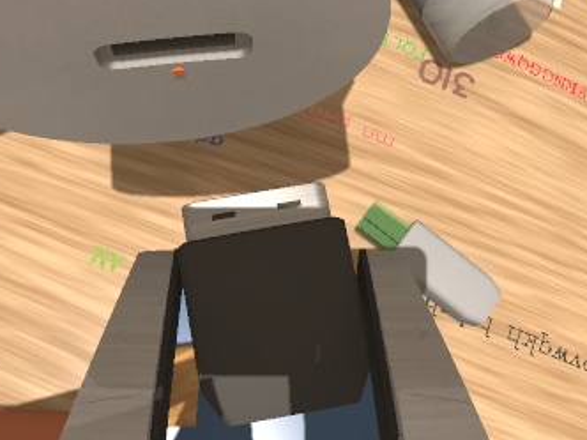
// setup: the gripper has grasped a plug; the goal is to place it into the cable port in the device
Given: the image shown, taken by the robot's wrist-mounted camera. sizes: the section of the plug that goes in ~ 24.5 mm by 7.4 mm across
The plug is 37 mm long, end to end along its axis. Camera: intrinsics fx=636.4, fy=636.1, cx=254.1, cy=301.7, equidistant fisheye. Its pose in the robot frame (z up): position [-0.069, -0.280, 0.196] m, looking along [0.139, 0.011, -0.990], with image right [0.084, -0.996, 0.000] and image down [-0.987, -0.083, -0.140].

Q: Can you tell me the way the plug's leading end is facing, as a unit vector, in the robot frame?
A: [0.97, 0.26, 0.01]
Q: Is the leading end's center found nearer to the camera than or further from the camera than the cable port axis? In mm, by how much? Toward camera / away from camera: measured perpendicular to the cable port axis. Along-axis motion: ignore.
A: Further, 15 mm
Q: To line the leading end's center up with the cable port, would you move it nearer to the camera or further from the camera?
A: Nearer
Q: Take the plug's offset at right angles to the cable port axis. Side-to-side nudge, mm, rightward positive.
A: -12 mm
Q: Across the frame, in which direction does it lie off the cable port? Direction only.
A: right
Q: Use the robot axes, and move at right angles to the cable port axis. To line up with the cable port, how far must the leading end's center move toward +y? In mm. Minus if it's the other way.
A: 11
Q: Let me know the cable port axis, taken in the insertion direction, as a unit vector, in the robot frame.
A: [0.99, 0.16, 0.00]
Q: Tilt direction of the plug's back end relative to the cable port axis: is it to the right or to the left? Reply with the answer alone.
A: Right
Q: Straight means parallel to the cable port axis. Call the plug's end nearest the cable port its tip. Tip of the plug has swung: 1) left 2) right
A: 1
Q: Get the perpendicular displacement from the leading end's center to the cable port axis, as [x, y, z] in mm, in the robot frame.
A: [-1.7, 10.9, 15.4]
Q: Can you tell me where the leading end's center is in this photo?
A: [253, 197]
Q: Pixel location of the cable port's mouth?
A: [173, 50]
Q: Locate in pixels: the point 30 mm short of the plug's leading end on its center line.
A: [285, 373]
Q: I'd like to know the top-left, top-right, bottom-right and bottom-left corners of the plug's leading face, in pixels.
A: [179, 204], [326, 179], [321, 192], [184, 215]
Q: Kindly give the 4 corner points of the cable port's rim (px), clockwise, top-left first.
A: [90, 47], [253, 31], [253, 56], [101, 71]
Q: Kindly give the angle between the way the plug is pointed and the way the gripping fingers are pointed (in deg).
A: 39°
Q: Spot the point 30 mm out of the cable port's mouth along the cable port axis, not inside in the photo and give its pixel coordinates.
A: [181, 232]
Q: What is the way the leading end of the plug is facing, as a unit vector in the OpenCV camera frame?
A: [-0.17, -0.98, 0.12]
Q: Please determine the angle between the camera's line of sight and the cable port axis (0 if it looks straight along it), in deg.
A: 59°
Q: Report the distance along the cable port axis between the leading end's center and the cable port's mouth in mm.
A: 21 mm
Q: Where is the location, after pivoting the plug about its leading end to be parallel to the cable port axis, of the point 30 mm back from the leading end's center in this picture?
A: [266, 375]
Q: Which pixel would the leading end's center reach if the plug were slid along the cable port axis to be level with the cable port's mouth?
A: [244, 88]
